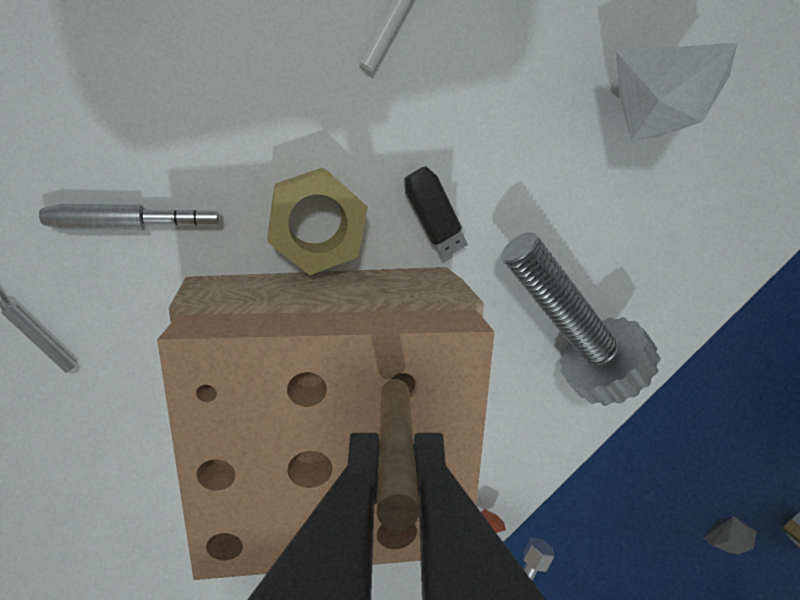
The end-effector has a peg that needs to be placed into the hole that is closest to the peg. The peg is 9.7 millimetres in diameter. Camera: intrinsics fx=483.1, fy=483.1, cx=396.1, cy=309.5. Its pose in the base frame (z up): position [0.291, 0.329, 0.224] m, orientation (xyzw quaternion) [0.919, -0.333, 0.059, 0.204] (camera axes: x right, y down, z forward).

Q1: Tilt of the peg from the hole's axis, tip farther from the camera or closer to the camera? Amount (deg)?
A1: 5° farther
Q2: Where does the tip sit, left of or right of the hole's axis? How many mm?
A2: 3.1 mm left
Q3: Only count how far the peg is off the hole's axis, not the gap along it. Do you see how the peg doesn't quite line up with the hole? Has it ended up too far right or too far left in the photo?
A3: It's ended up too far left.
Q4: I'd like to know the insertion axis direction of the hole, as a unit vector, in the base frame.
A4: [0.09, -0.07, -0.99]
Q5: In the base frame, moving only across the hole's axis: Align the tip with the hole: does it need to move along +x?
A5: yes
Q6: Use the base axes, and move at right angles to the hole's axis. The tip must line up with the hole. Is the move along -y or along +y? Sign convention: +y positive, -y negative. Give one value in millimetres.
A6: -3.8
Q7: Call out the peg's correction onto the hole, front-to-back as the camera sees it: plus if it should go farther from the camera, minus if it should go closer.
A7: +2.9 mm
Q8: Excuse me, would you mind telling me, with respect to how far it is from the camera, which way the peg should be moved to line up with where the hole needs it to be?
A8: Farther from the camera
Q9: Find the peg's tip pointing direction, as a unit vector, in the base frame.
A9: [0.14, -0.19, -0.97]
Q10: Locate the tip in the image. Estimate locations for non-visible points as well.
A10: (395, 391)
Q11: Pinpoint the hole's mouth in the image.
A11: (402, 386)
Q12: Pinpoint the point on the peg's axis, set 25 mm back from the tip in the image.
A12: (396, 429)
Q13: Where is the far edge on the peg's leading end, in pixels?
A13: (398, 404)
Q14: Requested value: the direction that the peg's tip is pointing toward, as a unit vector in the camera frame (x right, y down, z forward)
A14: [-0.01, -0.28, 0.96]
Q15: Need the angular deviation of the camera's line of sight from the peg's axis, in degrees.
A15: 26
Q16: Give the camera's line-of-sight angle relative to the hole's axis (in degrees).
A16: 30
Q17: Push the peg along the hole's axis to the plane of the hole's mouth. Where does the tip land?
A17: (392, 381)
